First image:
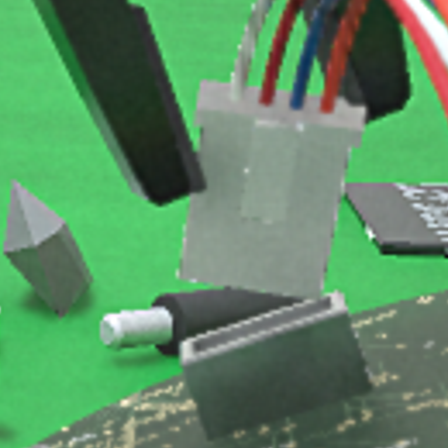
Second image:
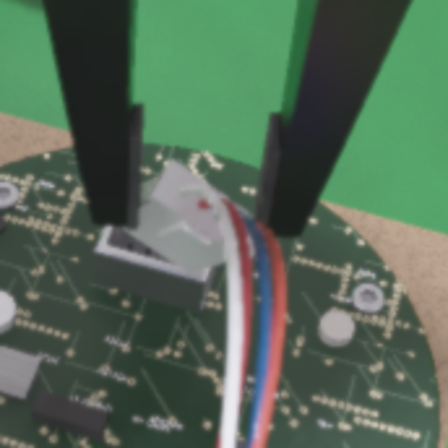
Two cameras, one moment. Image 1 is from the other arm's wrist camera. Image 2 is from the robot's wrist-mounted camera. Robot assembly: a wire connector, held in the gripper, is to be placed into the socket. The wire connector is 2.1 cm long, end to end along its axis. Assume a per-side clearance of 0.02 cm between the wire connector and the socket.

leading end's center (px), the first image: (250, 277)
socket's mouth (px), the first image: (260, 325)
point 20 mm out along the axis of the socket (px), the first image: (200, 151)
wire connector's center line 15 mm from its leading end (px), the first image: (271, 155)
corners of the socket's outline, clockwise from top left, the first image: (191, 340), (329, 295), (333, 309), (191, 355)
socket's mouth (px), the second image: (157, 243)
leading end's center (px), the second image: (159, 233)
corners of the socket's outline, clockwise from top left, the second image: (117, 216), (210, 242), (199, 271), (104, 244)
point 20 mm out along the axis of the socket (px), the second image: (163, 161)
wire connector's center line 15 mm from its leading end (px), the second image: (195, 217)
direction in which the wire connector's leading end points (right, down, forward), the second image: [-0.42, 0.16, 0.89]
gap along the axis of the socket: 0.0059 m
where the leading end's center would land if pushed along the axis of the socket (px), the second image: (157, 255)
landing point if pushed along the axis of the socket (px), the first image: (267, 328)

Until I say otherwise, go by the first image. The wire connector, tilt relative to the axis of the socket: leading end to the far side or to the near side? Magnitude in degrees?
23 degrees to the far side

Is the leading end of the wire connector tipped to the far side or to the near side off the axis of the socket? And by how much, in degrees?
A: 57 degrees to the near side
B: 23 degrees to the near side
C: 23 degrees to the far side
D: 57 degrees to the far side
C

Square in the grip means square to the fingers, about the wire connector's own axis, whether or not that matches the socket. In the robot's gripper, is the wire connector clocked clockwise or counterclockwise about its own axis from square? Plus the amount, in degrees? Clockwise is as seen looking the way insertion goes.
27 degrees clockwise

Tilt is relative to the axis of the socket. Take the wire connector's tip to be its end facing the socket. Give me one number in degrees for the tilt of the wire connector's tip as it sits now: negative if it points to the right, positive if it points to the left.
+24°

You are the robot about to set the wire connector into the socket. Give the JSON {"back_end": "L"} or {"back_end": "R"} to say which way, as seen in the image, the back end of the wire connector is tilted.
{"back_end": "R"}

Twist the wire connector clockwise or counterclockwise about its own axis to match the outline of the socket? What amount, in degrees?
7 degrees counterclockwise

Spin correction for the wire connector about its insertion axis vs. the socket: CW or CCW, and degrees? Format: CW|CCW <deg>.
CCW 7

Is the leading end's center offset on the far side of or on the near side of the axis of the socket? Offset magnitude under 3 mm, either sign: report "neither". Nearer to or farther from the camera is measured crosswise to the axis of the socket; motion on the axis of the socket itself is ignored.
neither

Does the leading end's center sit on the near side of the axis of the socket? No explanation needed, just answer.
yes

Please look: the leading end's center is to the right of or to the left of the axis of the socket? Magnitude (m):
0.0006 m right

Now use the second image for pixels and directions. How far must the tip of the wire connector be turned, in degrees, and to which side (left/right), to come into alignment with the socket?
19 degrees, right

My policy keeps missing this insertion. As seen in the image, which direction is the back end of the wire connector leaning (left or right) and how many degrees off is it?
Right, 19 degrees
